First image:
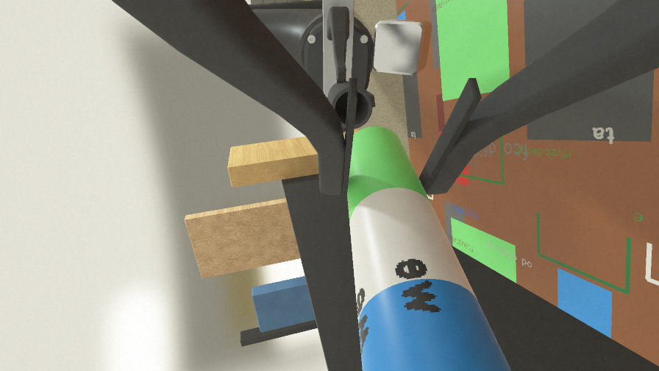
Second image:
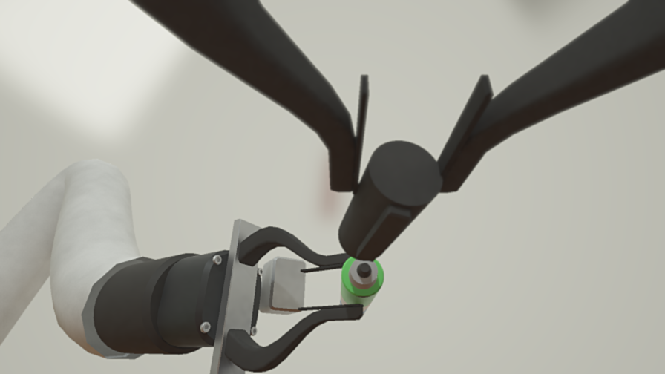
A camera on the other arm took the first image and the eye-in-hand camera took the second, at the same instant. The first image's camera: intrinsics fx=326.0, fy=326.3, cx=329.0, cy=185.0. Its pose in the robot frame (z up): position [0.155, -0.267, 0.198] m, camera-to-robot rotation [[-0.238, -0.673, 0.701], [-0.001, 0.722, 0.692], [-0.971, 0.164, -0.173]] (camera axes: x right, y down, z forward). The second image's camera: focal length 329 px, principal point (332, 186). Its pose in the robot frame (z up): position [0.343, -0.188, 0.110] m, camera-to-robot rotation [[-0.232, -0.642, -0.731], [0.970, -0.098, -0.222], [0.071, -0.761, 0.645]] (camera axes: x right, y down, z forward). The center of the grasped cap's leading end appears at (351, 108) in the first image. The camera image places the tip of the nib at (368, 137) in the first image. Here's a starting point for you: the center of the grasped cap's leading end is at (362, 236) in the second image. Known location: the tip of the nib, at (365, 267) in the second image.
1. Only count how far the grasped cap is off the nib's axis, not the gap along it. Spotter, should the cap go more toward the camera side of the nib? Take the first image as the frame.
No
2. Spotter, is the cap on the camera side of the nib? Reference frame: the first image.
Yes
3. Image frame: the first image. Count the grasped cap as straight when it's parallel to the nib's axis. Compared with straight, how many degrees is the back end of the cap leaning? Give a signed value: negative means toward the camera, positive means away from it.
+9°
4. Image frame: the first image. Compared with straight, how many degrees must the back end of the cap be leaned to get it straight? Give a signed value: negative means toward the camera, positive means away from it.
-9°
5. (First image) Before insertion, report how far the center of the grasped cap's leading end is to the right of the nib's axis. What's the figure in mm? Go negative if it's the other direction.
-3.4
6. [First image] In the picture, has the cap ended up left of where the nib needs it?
Yes
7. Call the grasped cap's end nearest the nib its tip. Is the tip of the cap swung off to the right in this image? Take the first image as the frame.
Yes.
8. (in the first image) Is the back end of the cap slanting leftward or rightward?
It slants leftward.
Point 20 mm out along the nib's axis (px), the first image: (363, 116)
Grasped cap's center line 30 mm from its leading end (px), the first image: (345, 99)
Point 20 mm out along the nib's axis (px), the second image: (369, 251)
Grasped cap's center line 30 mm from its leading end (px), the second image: (393, 189)
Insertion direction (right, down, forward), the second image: [0.01, 0.45, 0.89]
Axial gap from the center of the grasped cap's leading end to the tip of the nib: 22.6 mm
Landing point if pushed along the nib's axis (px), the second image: (358, 256)
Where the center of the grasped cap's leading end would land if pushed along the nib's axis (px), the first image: (356, 130)
